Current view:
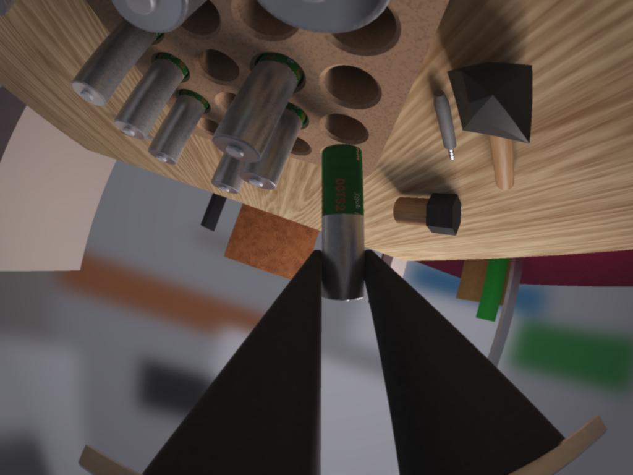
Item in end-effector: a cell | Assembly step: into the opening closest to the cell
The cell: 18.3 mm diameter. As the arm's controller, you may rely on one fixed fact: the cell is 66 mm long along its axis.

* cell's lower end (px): [341, 151]
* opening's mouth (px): [343, 130]
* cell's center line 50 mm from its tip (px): [343, 262]
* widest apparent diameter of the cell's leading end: 40 px
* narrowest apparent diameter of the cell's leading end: 16 px
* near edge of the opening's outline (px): [347, 117]
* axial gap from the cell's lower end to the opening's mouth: 10.1 mm
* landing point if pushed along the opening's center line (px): [347, 134]
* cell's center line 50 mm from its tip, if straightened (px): [306, 256]
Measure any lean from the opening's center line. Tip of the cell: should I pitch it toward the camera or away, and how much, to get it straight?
Away, 4°
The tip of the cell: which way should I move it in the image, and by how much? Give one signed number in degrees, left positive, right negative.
-18°
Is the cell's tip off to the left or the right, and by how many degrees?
The left, 18°
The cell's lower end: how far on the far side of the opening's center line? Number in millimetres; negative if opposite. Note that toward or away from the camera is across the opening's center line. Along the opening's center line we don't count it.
2.7
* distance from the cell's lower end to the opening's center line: 3.6 mm
